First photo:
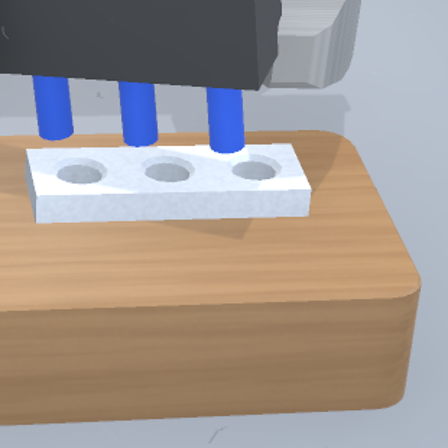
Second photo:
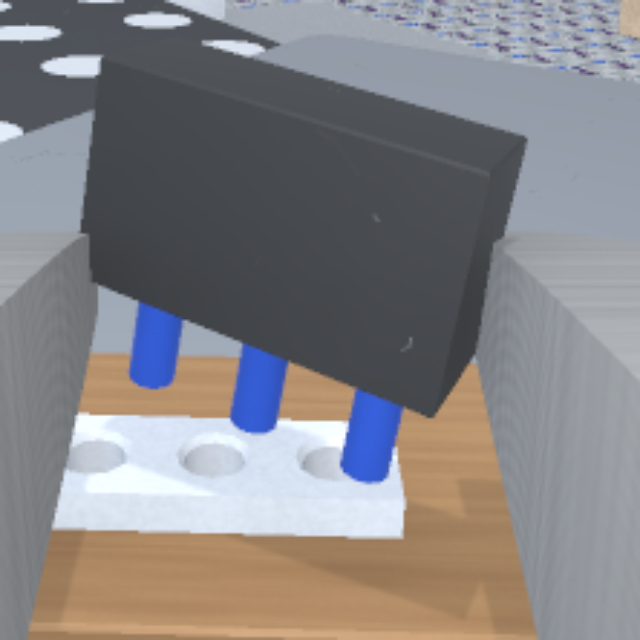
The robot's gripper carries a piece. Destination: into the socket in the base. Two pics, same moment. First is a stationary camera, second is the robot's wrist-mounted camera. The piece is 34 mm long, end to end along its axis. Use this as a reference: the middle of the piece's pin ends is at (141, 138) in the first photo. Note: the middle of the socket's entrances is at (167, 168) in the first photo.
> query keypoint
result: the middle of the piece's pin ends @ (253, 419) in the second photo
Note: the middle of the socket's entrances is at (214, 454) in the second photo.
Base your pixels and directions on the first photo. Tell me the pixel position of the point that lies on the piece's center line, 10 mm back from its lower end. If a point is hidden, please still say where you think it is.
(135, 70)
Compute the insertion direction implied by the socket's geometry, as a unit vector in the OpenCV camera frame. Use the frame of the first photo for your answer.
[-0.07, 0.83, 0.56]
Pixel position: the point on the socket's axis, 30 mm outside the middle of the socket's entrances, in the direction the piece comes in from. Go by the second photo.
(219, 174)
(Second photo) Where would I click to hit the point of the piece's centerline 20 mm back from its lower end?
(286, 237)
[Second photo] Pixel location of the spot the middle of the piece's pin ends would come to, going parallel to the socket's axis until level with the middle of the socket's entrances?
(252, 458)
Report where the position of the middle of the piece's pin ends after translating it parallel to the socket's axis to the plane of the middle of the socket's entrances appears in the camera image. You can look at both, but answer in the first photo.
(139, 167)
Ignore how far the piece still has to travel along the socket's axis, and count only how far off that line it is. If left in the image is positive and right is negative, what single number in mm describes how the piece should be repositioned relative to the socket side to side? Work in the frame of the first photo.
-3.9 mm
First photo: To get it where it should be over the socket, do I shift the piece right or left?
right
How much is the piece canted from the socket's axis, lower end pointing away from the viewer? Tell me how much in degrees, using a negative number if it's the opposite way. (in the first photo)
0
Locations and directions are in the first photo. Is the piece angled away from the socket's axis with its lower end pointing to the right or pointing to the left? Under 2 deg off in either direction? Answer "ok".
right
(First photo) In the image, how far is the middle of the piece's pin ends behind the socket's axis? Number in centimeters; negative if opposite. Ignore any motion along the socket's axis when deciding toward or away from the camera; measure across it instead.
-0.03
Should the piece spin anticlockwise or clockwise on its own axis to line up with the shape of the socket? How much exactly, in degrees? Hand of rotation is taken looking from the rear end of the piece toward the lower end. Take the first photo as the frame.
anticlockwise, 26 deg
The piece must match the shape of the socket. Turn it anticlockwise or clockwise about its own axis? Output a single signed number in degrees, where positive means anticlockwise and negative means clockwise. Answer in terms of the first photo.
26
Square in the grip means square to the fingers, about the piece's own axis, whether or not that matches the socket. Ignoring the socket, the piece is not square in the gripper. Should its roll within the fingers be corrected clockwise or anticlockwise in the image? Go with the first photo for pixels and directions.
Anticlockwise
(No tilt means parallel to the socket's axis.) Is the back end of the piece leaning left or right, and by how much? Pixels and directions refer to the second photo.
Right, 7°
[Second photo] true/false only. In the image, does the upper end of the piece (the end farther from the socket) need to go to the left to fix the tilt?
true
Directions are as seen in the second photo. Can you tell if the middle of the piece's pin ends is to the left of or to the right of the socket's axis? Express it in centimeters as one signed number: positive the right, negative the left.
0.38
